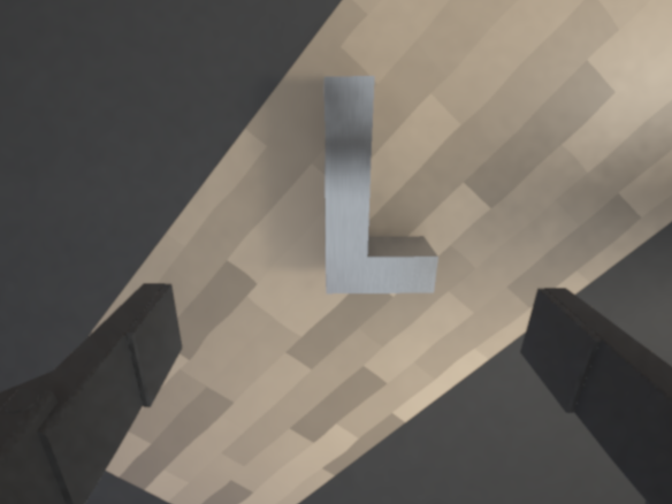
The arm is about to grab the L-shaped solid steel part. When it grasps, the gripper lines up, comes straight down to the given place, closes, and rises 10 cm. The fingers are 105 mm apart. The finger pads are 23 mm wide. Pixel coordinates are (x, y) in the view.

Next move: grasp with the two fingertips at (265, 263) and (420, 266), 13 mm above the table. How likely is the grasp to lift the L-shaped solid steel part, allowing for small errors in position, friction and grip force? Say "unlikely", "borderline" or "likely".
unlikely
